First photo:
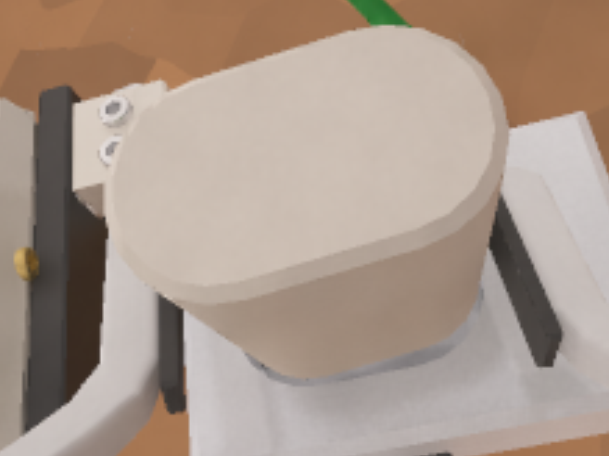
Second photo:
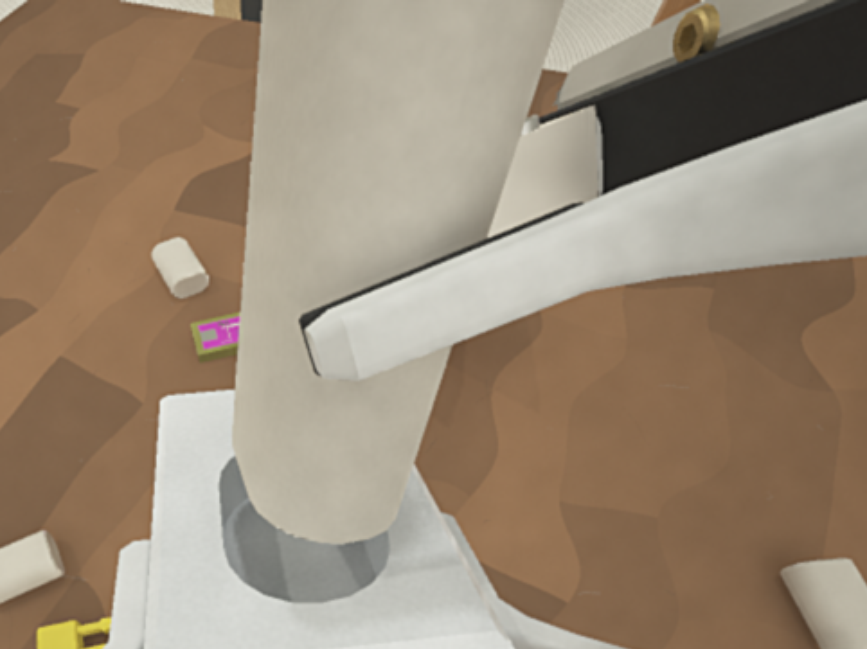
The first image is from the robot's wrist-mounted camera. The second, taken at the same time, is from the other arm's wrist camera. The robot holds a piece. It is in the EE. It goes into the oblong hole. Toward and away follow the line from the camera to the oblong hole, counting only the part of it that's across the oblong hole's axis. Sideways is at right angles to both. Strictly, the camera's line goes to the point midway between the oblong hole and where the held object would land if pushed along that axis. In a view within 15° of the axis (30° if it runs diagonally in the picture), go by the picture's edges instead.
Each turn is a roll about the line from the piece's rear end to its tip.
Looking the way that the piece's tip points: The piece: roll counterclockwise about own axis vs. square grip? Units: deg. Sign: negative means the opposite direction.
7

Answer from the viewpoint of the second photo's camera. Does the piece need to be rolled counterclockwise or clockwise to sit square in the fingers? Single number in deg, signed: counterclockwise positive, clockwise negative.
-7

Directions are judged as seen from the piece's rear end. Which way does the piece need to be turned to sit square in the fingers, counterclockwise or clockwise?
Clockwise
